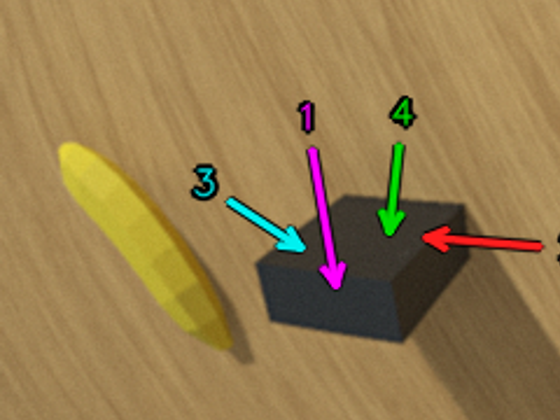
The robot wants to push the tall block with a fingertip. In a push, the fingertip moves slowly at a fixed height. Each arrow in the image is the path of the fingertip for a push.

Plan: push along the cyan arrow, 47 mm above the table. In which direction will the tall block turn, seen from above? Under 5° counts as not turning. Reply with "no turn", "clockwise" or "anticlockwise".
no turn
